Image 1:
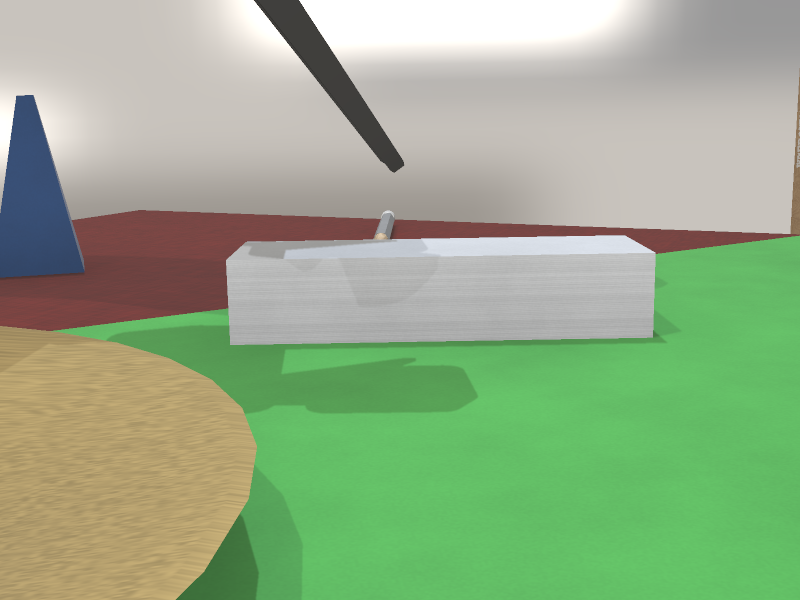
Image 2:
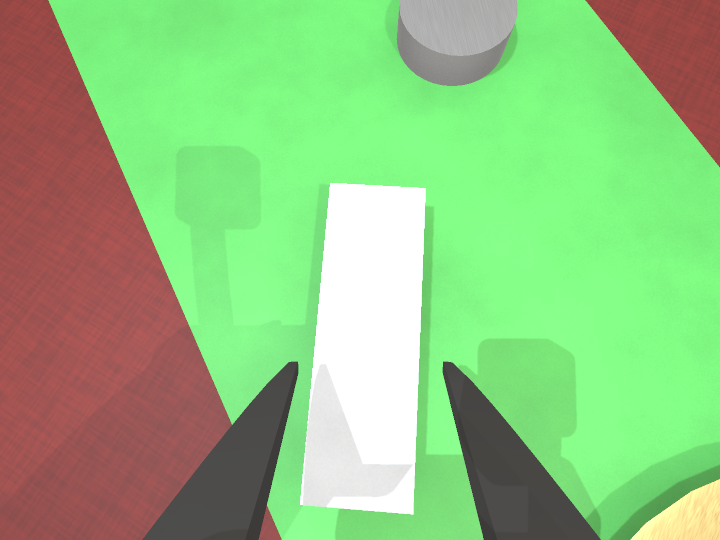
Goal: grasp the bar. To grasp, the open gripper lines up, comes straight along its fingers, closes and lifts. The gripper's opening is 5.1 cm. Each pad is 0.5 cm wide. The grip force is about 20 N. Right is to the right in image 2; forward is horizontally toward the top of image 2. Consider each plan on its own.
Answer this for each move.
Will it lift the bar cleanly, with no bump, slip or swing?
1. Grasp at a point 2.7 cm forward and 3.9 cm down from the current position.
Yes.
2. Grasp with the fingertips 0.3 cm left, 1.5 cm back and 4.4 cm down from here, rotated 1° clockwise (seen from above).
Yes.
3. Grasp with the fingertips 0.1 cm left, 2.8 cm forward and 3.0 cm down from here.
Yes.
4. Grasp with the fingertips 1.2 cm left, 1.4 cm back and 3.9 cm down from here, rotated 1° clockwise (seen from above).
No.
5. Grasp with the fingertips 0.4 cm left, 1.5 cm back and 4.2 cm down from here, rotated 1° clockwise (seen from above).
Yes.
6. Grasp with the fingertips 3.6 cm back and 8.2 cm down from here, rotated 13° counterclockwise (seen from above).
No.
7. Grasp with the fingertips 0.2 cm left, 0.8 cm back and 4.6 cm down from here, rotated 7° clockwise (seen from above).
Yes.
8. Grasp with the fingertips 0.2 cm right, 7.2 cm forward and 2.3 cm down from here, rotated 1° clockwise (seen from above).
No.
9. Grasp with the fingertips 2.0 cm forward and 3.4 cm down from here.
Yes.
